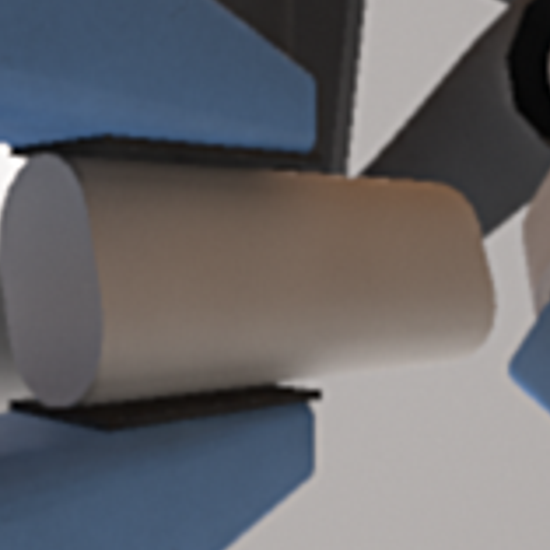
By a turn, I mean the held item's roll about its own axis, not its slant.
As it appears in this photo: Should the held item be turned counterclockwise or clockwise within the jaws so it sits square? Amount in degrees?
Clockwise, 16°
